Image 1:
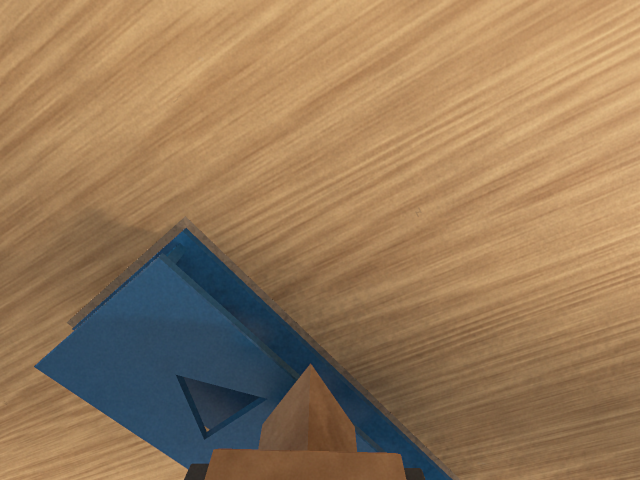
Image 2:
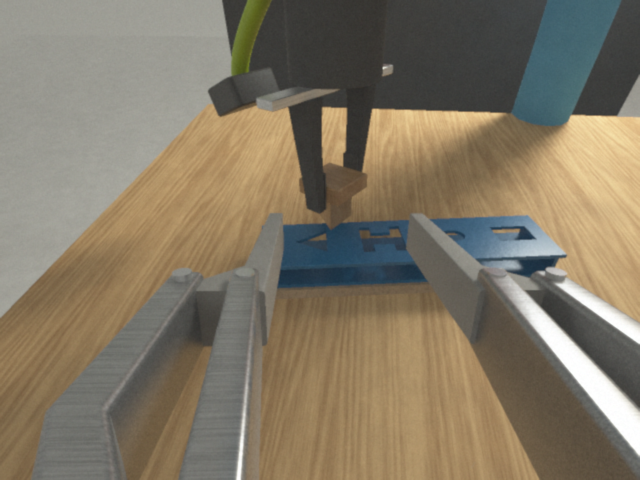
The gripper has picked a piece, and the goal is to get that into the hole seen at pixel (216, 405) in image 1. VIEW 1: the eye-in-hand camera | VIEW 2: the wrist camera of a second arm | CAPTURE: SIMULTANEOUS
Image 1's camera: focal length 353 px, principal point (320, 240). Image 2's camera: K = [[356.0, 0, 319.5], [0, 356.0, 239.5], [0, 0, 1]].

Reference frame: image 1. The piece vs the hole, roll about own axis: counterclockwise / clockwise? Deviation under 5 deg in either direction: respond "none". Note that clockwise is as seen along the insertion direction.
Clockwise

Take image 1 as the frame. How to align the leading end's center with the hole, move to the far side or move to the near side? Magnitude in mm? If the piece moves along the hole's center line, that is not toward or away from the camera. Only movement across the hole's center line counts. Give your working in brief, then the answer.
Image 1: leading end at (309, 402), hole at (216, 405)
Image 2: leading end at (333, 220), hole at (316, 241)
Let g be the gap along the axis, d the offset away from image 1's camera, and s the offset to the right in image 1
s ≈ 28.1 mm
In image 1 it looks -6.6 mm out along the axis: 0.77 g + 0.63 d - 0.09 s = -6.6
In image 2 it looks 16.9 mm out along the axis: 0.81 g - 0.45 d + 0.37 s = 16.9
Solving: g = 2.6 mm, d = -9.7 mm
Final answer: Far side, 9.7 mm

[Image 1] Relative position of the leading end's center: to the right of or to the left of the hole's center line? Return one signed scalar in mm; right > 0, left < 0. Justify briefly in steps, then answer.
Leading end at (309, 402), hole at (216, 405)
Gap along the axis ≈ 2.7 mm
Pushed straight in, it lands at (309, 395)
Its miss has a component of 90.3 px right
Scale that way ≈ 3.22 px/mm
Offset = 90.3 / 3.22 = 28.0 mm
Final answer: 28.0

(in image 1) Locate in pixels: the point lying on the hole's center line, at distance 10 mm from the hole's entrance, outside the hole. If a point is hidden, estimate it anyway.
(206, 434)

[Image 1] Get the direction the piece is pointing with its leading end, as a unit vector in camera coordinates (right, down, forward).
[0.00, -0.40, 0.92]

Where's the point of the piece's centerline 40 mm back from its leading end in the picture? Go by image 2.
(333, 177)

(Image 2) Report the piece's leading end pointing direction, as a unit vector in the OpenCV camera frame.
[0.03, 0.82, 0.58]

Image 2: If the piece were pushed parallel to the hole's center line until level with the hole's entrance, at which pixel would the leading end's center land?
(333, 223)

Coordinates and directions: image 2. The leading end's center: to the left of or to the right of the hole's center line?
Right
